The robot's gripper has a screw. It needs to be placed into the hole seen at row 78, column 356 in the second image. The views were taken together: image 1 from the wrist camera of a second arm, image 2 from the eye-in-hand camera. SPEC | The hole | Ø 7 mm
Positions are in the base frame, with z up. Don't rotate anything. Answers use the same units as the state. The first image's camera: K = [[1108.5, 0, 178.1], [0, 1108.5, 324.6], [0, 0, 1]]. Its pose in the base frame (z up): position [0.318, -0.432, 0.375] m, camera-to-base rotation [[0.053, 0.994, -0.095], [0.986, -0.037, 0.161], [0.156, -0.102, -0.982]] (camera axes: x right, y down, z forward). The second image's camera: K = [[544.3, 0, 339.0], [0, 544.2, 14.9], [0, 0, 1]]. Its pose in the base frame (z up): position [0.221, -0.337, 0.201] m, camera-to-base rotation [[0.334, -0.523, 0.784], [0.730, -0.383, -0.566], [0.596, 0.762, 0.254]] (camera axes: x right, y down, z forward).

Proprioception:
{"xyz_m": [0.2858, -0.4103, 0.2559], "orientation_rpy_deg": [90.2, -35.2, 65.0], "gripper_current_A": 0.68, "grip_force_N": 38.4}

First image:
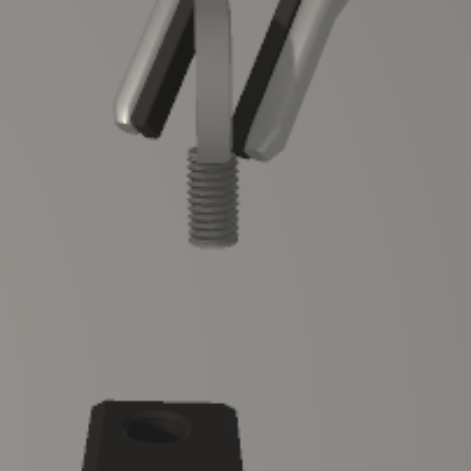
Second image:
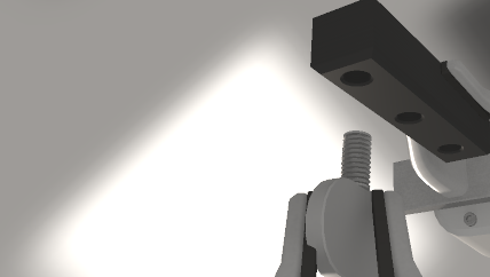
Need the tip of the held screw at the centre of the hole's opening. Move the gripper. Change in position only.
[0.0210, -0.0076, -0.0016]
